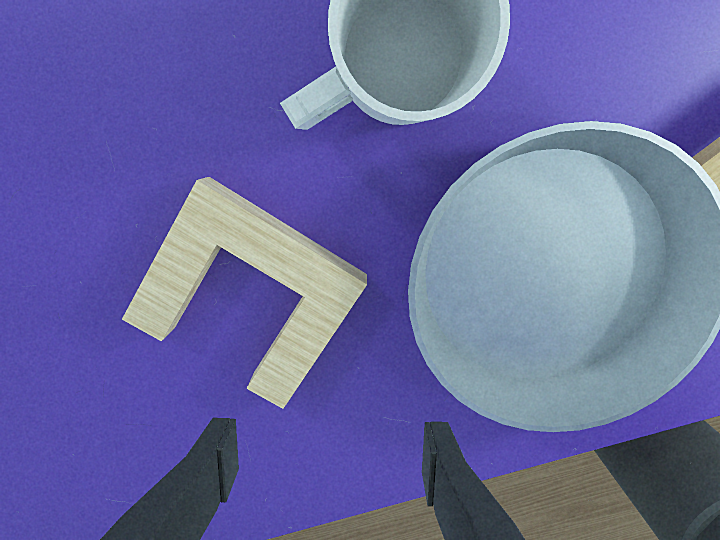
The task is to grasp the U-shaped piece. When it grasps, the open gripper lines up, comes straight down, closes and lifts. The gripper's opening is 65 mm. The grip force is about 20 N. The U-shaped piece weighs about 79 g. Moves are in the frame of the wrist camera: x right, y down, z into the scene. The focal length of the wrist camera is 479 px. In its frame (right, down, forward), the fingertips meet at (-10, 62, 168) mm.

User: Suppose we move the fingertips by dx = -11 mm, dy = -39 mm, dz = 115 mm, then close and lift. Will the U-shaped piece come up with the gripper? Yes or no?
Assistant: Yes

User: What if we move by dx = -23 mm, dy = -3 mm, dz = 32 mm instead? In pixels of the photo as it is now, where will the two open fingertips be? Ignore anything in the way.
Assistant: (202, 408) and (358, 411)
